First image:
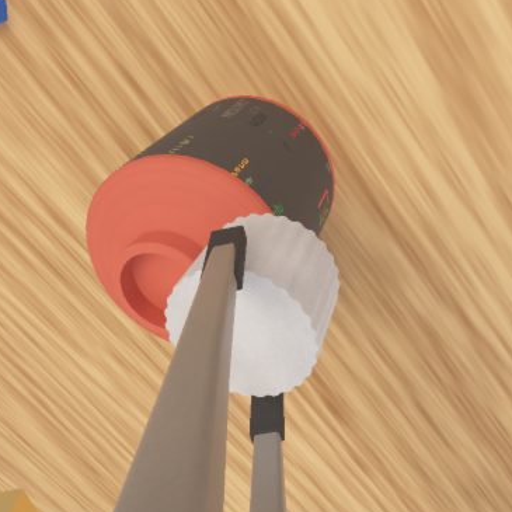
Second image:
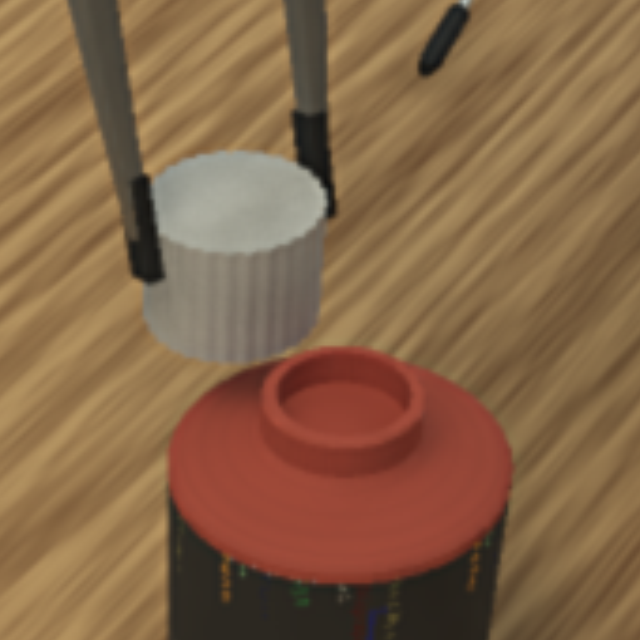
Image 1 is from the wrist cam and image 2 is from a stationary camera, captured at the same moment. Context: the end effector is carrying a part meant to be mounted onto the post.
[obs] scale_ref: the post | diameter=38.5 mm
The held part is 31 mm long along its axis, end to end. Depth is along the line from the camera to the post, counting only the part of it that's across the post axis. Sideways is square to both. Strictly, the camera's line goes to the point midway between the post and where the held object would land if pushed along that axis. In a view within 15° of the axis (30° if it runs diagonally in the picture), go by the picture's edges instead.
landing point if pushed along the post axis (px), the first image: (271, 275)
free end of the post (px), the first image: (161, 292)
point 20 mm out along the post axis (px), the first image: (133, 327)
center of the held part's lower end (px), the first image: (271, 276)
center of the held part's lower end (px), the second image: (231, 310)
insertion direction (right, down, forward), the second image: [0.07, 0.67, 0.74]
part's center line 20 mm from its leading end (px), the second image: (233, 241)

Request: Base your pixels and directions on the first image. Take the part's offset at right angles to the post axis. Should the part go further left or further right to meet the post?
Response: left

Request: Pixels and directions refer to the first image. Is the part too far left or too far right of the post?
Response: right
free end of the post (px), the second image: (343, 393)

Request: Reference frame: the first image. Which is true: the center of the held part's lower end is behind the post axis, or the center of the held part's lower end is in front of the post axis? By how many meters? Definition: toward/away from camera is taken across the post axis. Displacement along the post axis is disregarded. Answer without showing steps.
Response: 0.0326 m in front

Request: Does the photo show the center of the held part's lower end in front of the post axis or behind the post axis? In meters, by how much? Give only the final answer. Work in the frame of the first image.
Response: 0.0326 m in front
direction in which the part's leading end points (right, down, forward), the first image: [0.28, -0.53, 0.80]
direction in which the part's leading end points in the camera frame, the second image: [0.07, 0.67, 0.74]

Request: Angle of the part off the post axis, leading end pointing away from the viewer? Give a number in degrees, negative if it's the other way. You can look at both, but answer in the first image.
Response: 0
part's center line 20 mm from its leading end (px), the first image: (251, 312)
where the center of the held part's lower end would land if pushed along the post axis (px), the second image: (231, 310)
